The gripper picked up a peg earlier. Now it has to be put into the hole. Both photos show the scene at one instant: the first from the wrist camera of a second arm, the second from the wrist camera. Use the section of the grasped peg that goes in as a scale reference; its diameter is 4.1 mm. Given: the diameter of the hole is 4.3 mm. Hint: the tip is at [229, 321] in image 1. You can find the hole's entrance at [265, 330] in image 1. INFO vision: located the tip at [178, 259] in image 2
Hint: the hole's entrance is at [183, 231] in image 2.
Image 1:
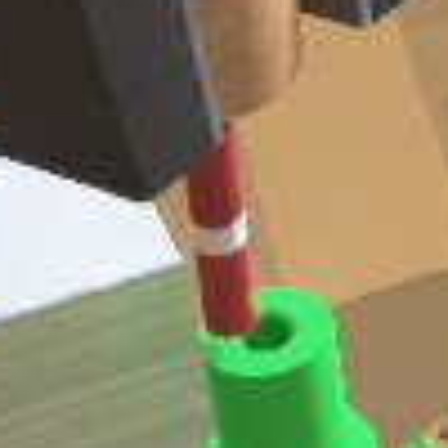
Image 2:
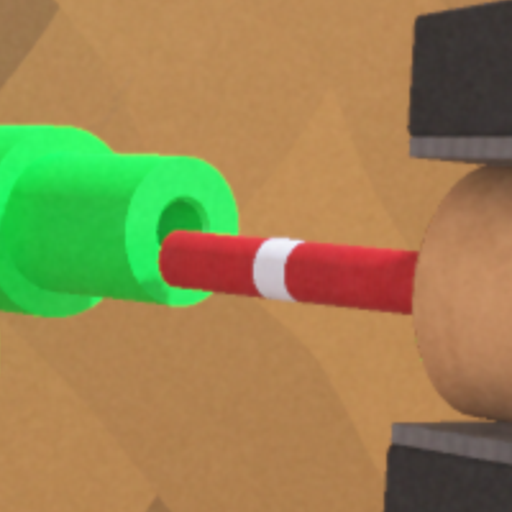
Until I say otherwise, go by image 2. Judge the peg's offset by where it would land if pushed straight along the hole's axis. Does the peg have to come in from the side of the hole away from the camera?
No
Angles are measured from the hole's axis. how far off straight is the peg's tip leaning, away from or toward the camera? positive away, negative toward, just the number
-5°
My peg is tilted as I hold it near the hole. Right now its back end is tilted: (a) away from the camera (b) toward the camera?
a
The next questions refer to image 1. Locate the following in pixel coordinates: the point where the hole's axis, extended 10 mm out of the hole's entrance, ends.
[248, 234]
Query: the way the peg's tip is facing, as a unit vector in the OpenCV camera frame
[-0.03, 0.78, 0.62]
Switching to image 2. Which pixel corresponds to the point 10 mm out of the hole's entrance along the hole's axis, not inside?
[280, 238]
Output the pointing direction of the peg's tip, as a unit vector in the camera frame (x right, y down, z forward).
[-0.75, -0.06, 0.66]
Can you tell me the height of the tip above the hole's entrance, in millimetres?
1.7 mm
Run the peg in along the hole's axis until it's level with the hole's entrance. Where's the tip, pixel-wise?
[162, 257]
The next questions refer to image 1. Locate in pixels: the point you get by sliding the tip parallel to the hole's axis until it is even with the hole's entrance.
[233, 337]
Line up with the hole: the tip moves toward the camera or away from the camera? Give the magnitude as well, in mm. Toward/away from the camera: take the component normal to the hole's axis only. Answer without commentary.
0.0 mm
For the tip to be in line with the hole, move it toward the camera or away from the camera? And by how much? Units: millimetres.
0.0 mm
